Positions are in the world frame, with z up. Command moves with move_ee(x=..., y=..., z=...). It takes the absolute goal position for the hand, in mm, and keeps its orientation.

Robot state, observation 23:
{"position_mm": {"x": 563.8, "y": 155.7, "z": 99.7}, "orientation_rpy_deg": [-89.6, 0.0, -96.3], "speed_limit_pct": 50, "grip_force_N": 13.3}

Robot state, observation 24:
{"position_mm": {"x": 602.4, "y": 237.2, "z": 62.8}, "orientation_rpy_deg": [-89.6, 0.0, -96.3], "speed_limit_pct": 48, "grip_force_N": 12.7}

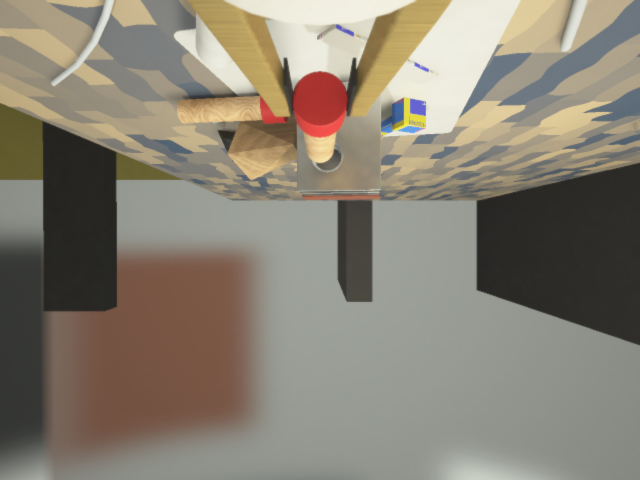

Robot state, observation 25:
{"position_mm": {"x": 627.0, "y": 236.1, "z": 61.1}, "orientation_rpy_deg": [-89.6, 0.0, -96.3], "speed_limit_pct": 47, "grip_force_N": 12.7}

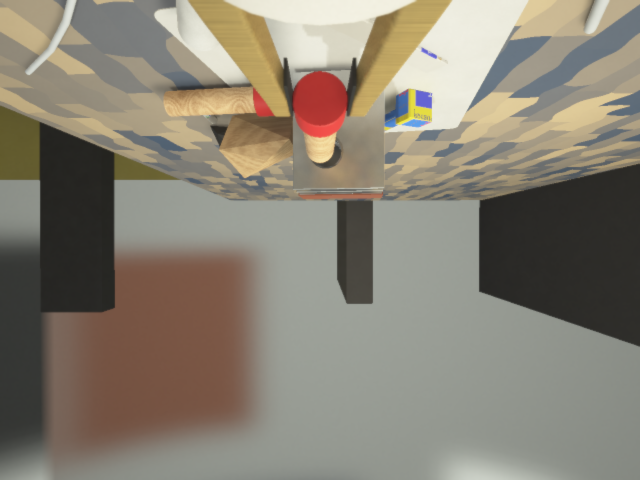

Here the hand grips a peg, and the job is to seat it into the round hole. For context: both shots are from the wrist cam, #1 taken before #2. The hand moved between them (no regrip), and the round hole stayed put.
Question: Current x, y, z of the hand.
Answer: {"x": 627.0, "y": 236.1, "z": 61.1}
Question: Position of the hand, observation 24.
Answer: {"x": 602.4, "y": 237.2, "z": 62.8}
